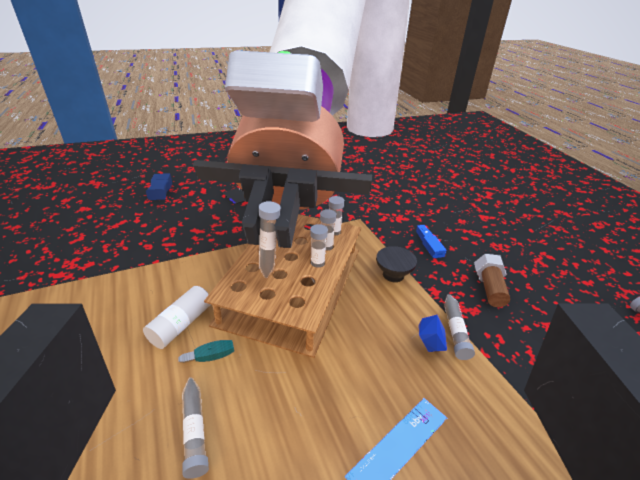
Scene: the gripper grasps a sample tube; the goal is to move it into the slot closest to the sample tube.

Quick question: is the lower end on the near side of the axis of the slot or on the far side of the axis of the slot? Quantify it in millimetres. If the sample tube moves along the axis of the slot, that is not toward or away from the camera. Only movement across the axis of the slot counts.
near side, 0.1 mm

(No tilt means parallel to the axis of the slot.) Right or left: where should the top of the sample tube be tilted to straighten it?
left
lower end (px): [266, 277]
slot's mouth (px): [267, 293]
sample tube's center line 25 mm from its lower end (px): [267, 249]
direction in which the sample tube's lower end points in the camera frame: [-0.12, 0.80, 0.59]
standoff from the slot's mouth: 16.0 mm
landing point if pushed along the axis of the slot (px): [267, 293]
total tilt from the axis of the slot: 5°
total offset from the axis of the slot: 0.1 mm
